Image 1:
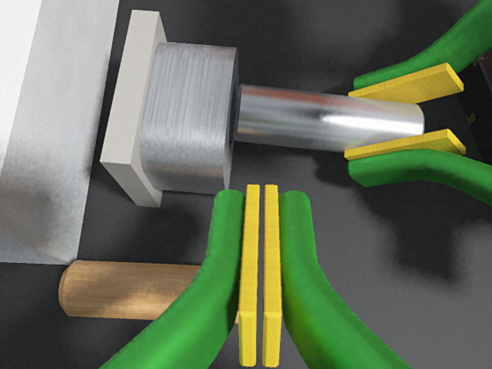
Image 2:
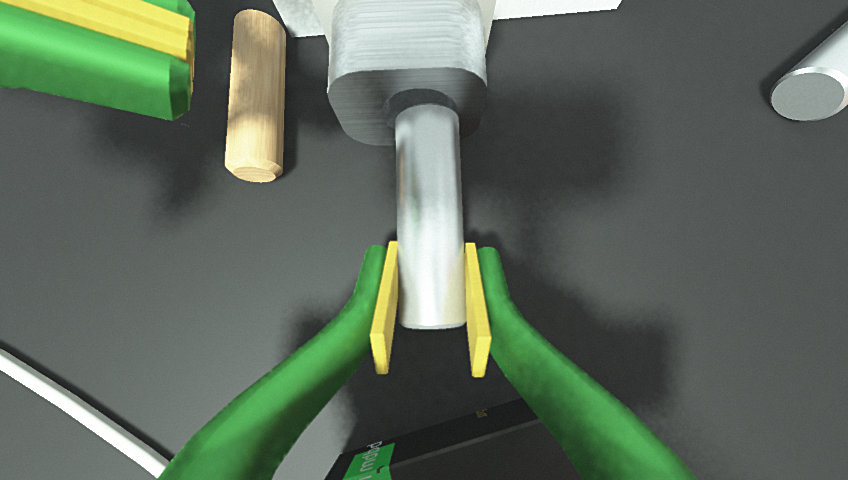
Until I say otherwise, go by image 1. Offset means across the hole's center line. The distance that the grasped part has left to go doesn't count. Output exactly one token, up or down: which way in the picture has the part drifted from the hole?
up
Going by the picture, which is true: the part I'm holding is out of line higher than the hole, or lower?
higher
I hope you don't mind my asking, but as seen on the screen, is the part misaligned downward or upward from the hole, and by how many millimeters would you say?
Upward, 1.2 mm
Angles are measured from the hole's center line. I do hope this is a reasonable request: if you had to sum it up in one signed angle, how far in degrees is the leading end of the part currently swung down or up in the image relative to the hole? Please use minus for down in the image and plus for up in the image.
+2°
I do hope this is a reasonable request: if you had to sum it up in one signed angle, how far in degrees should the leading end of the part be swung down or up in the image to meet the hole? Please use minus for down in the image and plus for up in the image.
-2°
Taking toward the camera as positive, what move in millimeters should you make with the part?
1.9 mm
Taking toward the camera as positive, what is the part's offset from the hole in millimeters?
-1.9 mm
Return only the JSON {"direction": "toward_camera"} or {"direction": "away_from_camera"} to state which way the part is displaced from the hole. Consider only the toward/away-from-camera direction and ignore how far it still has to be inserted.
{"direction": "away_from_camera"}
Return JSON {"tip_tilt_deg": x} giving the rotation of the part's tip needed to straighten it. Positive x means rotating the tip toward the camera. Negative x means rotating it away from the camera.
{"tip_tilt_deg": -4}
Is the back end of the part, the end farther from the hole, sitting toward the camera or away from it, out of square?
Away from it
